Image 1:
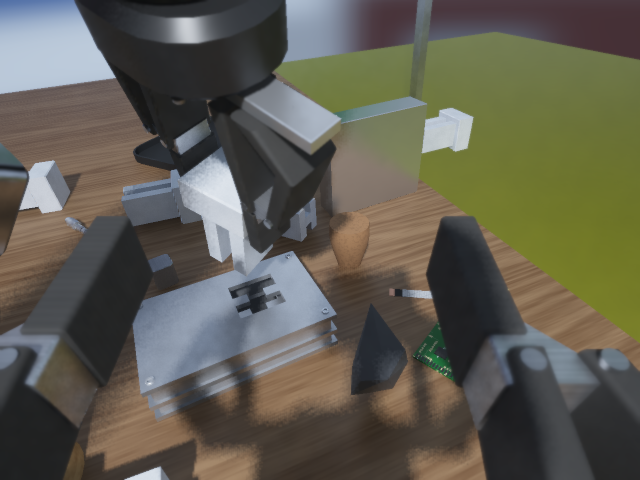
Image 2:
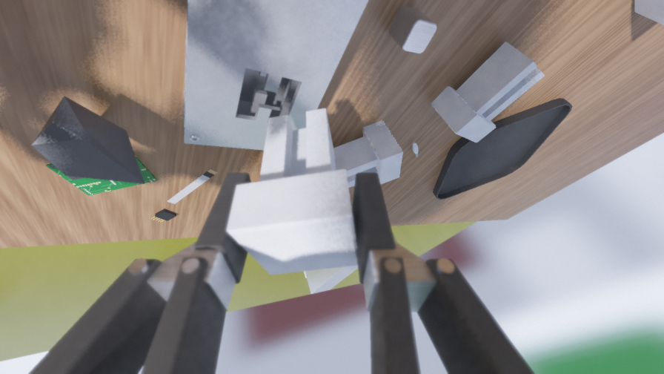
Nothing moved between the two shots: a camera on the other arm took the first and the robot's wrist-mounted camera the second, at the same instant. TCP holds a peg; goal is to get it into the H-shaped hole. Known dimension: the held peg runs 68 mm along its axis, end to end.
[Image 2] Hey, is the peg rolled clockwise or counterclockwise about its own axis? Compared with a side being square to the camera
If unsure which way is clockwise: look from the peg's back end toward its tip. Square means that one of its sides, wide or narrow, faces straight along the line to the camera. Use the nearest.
counterclockwise
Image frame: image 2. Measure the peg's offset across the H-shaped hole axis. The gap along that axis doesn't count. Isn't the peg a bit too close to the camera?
No
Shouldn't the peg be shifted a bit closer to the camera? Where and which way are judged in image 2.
Yes
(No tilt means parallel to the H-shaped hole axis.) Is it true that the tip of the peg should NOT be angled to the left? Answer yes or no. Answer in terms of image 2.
no
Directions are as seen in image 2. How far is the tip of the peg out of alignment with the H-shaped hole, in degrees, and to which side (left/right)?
13.9 degrees, right
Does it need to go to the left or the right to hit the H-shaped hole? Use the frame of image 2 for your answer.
left
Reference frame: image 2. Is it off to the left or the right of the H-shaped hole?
right
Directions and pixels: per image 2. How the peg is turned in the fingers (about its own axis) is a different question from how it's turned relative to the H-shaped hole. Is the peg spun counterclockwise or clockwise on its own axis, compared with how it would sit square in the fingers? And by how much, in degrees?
counterclockwise, 9.6°
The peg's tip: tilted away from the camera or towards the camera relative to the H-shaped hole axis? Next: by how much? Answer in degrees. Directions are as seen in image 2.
away, 7.4°
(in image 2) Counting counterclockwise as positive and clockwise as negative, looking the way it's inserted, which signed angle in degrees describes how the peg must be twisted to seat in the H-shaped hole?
-34.1°
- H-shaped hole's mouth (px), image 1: [256, 294]
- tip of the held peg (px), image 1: [242, 251]
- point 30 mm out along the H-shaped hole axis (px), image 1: [249, 261]
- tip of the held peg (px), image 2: [303, 135]
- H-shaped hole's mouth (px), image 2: [268, 100]
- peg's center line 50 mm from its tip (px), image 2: [303, 212]
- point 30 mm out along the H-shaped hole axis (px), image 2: [278, 135]
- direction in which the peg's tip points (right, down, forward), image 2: [-0.05, -0.78, 0.62]
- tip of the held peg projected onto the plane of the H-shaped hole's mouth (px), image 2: [291, 103]
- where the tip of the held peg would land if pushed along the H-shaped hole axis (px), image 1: [249, 282]
